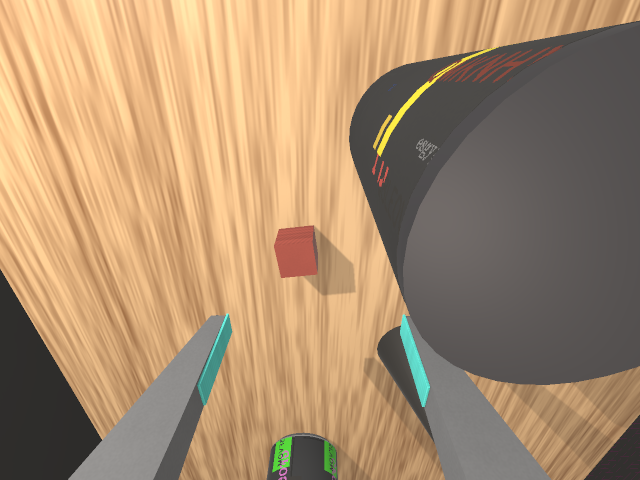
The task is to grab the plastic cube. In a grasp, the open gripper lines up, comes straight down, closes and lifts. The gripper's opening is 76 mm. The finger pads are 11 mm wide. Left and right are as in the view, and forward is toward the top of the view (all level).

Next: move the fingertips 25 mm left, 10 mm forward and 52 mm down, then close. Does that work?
Yes.

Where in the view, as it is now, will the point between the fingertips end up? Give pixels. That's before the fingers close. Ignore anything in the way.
(274, 246)

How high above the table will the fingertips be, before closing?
13 mm

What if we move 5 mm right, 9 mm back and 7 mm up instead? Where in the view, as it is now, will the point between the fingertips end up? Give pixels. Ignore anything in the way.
(327, 350)

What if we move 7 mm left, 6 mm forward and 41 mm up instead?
(290, 402)
